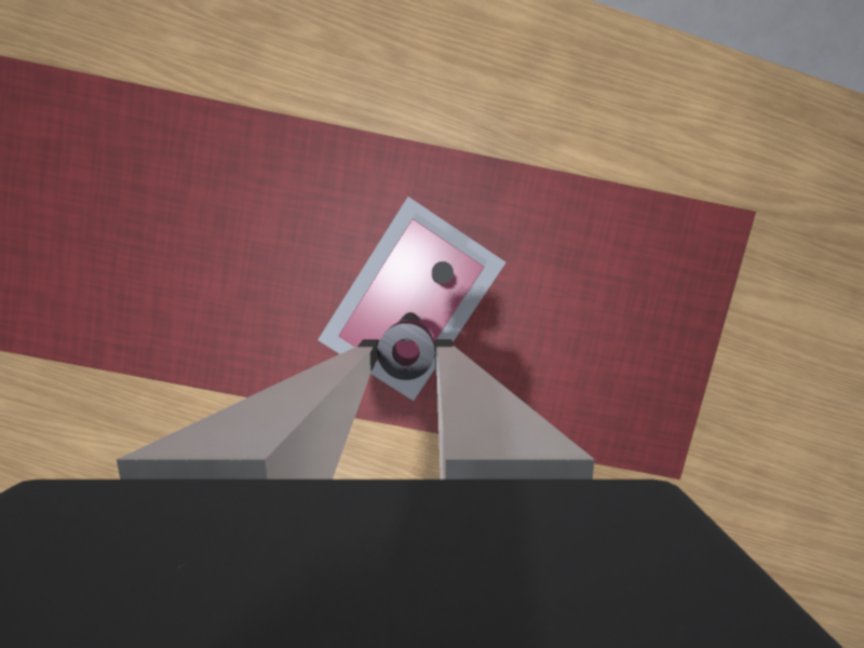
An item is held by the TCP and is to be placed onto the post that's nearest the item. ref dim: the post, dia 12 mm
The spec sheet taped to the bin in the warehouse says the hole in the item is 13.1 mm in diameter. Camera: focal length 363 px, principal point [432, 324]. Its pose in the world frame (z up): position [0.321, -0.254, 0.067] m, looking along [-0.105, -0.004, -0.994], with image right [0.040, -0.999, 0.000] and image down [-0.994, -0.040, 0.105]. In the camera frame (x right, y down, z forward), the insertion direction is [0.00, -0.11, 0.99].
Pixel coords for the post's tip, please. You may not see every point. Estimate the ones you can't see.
[404, 330]
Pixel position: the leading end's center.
[408, 345]
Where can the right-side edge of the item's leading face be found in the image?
[434, 345]
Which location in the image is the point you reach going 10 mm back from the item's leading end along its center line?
[407, 348]
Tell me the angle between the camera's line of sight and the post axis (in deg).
8°
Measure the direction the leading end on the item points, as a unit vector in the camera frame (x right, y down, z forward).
[0.00, -0.10, 0.99]
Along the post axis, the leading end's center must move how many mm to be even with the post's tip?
Hard to tell when looking along the axis: about 7 to 28 mm. A side view would help.
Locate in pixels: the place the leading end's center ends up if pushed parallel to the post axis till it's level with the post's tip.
[409, 342]
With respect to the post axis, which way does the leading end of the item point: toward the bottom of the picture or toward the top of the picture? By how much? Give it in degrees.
0°
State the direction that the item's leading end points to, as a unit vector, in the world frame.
[0.00, 0.00, -1.00]
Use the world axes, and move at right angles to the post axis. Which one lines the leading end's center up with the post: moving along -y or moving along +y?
+y
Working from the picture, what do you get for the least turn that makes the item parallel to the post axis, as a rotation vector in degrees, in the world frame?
[0, 0, 0]
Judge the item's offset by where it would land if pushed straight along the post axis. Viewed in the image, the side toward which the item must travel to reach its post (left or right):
Left
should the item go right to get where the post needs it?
no
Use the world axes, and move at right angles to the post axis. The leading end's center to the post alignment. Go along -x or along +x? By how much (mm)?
+x, 6.3 mm
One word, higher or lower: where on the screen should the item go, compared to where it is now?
higher
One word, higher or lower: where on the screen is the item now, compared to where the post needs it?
lower
